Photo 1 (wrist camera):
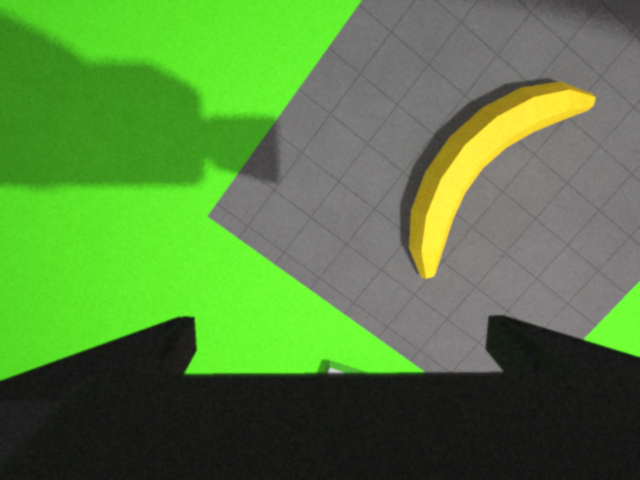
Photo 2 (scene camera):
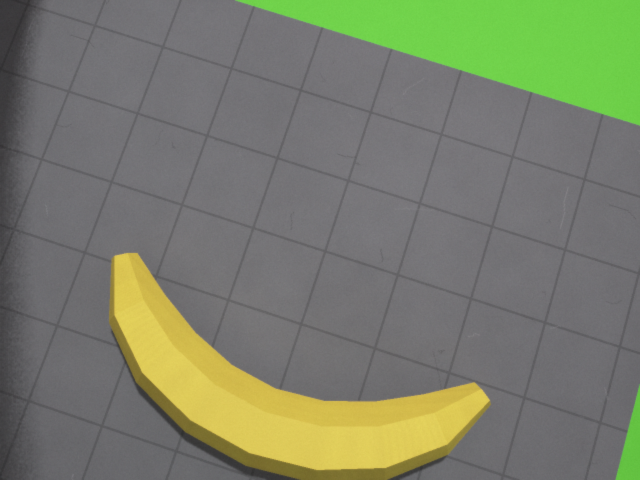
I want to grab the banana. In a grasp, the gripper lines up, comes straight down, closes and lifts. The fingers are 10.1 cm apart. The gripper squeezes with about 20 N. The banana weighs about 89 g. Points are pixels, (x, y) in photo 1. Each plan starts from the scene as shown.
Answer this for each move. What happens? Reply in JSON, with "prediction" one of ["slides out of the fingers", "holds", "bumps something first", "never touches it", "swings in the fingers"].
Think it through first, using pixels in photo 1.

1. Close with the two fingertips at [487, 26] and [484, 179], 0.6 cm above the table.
Way in: clear.
The fingers overlap it by 2.2 cm from their tips.
Width at the pads: 4.4 cm
Once gripped, the pads press on it head-on.
Weight: about 89 g
Center of mass: [476, 162], 2.2 cm horizontally from the middle of where it's gripped
The pads can hold that.
Answer: {"prediction": "holds"}

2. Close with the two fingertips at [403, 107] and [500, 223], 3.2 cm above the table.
Way in: clear.
Between the pads: nothing. They close 0.4 cm short of it.
Answer: {"prediction": "never touches it"}

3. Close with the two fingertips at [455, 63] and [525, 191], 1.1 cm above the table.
Way in: clear.
The fingers overlap it by 1.7 cm from their tips.
Width at the pads: 3.3 cm
Once gripped, the pads press on it about 5° from head-on.
Weight: about 89 g
Center of mass: [476, 162], 2.4 cm horizontally from the middle of where it's gripped
The pads can hold that.
Answer: {"prediction": "holds"}
